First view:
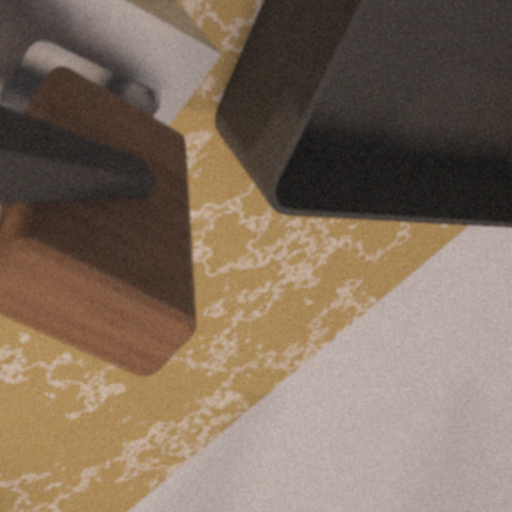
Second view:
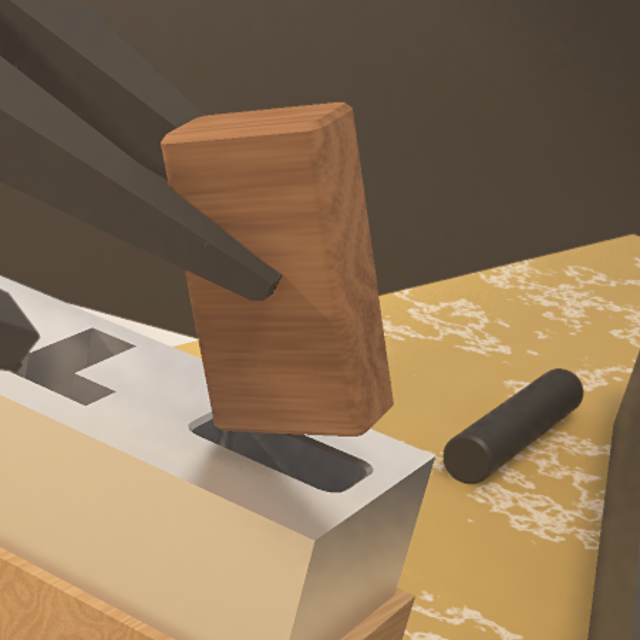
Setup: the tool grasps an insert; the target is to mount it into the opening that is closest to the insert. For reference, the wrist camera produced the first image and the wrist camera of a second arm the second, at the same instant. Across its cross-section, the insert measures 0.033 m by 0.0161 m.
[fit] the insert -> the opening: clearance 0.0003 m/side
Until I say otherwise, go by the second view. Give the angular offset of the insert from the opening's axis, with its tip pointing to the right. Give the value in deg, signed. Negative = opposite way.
21

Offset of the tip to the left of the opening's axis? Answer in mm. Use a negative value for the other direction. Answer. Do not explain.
-3.2

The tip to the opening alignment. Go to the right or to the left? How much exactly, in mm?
3.2 mm left

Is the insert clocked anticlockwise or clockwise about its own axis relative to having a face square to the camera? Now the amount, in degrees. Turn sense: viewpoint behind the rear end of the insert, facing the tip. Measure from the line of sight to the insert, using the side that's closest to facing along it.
30° clockwise

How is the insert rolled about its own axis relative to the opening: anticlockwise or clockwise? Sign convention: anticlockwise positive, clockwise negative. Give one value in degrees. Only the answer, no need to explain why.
3

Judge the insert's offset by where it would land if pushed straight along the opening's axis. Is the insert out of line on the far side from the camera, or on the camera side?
On the camera side, 1.5 mm.

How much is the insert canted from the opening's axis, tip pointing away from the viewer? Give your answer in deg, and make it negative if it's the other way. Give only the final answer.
-1

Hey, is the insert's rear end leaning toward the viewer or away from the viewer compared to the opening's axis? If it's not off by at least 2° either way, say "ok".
ok
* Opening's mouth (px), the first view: (83, 100)
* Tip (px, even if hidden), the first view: (106, 126)
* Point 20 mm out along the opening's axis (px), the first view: (111, 153)
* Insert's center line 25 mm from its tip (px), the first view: (100, 193)
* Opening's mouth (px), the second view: (279, 447)
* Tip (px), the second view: (303, 419)
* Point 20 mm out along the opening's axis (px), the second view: (301, 355)
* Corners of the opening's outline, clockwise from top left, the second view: (186, 428), (230, 405), (374, 467), (334, 493)
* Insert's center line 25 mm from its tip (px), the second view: (283, 297)
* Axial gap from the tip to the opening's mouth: 7.8 mm
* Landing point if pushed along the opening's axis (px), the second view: (294, 454)
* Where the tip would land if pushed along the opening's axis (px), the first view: (95, 107)

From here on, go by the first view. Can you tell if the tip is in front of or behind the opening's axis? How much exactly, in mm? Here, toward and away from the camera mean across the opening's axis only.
3.1 mm behind

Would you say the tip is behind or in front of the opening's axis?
Behind
